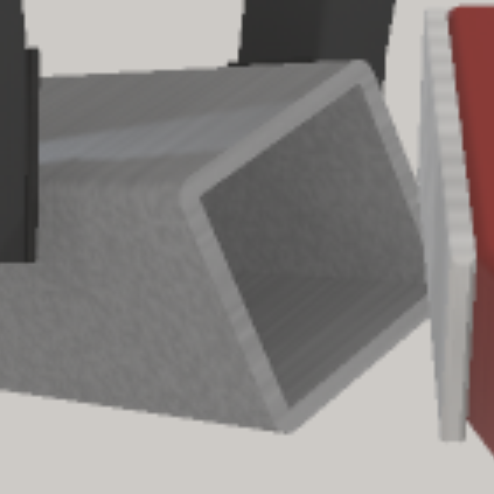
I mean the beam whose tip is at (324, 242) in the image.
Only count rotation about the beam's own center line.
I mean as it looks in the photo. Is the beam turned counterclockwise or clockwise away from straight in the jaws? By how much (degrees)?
Counterclockwise, 28°
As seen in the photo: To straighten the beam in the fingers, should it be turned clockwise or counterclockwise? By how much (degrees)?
Clockwise, 28°
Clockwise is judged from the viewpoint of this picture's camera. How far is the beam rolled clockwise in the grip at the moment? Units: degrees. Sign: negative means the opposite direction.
-28
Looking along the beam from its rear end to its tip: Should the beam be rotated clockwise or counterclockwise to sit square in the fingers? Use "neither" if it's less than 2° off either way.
Counterclockwise
